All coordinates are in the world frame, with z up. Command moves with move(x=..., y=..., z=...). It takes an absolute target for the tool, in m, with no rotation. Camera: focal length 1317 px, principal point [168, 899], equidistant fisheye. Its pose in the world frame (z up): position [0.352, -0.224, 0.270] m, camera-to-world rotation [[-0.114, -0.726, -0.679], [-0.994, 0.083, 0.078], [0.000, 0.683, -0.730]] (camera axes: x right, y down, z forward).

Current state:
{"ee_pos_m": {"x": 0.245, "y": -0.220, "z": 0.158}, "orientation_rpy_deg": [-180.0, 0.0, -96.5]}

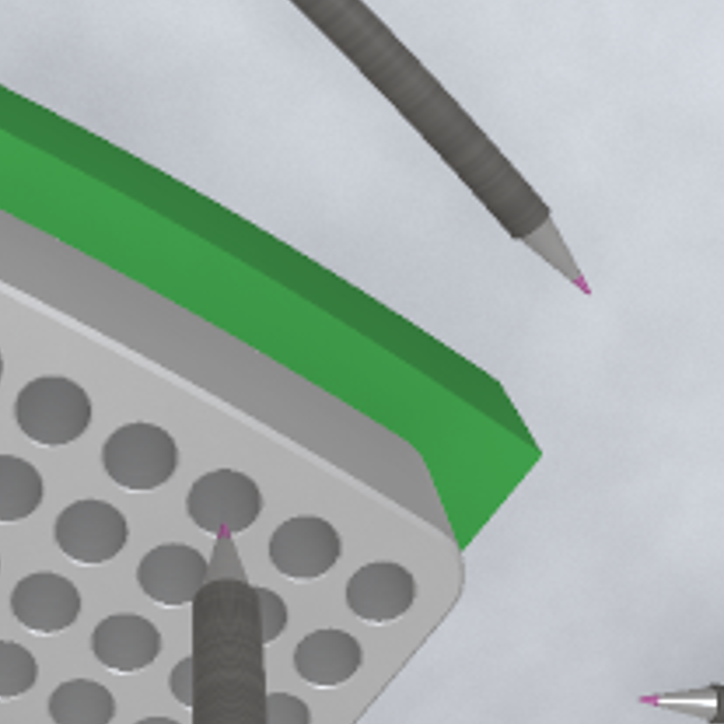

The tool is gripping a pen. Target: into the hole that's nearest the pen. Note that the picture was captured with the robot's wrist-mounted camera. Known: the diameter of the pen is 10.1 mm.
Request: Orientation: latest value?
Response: [-180.0, 0.0, -96.5]
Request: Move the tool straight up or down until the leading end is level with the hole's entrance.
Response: move(x=0.245, y=-0.220, z=0.156)
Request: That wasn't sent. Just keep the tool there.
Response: move(x=0.245, y=-0.220, z=0.158)
